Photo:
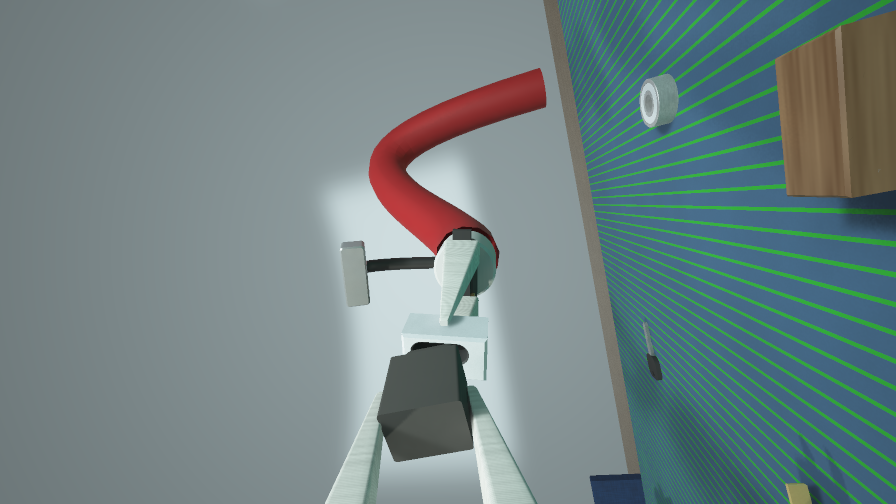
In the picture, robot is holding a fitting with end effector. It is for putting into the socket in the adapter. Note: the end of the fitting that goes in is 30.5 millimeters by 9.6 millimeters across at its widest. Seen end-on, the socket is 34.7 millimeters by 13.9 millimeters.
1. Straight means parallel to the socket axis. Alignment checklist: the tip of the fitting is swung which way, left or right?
left
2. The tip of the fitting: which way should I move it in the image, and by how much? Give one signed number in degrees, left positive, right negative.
-8°
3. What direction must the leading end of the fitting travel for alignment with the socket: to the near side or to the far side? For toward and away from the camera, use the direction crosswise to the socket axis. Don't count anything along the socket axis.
Far side
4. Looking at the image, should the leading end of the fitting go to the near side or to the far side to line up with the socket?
Far side
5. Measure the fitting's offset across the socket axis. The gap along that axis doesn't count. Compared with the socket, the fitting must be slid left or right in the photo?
Right
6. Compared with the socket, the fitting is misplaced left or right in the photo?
Left
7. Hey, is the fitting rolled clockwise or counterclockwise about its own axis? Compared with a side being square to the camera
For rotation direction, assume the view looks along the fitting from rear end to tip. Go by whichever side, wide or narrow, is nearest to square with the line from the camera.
Counterclockwise
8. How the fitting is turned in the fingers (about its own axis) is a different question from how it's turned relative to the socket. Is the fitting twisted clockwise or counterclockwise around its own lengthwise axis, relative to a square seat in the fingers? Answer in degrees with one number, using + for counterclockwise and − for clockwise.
12
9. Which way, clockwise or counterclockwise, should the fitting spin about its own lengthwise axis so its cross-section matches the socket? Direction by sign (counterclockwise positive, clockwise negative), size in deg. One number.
-12
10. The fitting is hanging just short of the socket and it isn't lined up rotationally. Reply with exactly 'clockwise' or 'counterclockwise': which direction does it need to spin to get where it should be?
clockwise
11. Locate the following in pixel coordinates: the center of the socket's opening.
x=439, y=353
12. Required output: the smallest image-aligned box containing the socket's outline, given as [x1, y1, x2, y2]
[411, 343, 467, 363]
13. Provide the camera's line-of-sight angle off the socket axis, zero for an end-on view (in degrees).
39
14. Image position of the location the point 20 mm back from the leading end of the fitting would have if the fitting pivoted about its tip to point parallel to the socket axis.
x=423, y=381
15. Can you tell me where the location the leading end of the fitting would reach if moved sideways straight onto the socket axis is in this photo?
x=432, y=382
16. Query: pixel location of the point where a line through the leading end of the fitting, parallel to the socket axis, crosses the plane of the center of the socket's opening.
x=438, y=327
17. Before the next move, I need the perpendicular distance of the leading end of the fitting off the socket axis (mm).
19
